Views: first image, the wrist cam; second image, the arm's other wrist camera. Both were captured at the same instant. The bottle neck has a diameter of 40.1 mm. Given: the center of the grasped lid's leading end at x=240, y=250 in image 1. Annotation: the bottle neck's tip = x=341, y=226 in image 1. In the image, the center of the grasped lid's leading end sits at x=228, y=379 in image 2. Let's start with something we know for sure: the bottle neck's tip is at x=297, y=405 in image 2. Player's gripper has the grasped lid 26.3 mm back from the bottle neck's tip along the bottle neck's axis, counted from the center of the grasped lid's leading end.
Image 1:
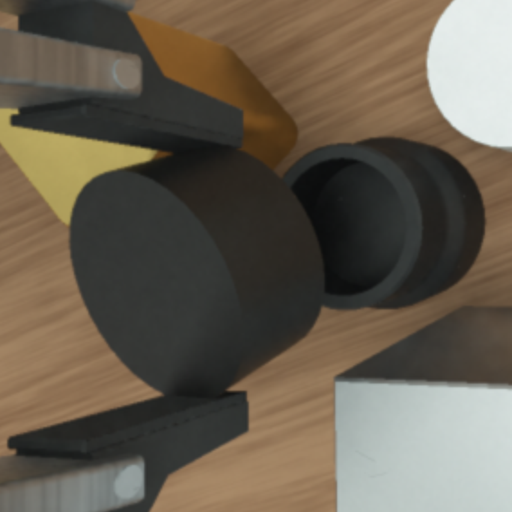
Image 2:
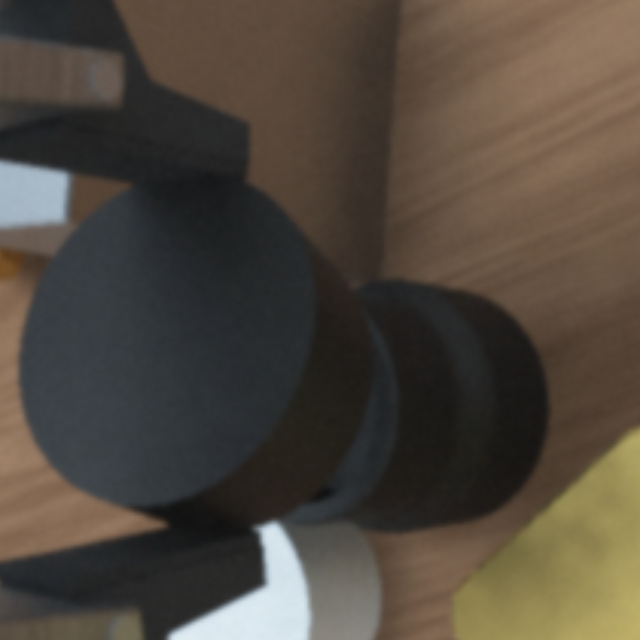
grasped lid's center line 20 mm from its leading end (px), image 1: x=153, y=290
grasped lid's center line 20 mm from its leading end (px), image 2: x=156, y=331
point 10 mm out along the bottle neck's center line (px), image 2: x=256, y=404
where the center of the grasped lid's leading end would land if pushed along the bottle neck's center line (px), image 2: x=342, y=384
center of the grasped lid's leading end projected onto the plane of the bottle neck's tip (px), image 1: x=305, y=242
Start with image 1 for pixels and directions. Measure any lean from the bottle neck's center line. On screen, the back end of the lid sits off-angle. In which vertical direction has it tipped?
Down
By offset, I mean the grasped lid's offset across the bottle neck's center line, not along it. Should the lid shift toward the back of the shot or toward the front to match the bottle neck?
Toward the front
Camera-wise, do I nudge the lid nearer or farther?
nearer
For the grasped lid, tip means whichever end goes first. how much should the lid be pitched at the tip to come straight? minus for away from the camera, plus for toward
-16°
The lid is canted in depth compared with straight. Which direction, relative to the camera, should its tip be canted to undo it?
Away from the camera
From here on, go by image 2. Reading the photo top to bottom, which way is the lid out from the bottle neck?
Toward the top
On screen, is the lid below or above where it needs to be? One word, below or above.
above
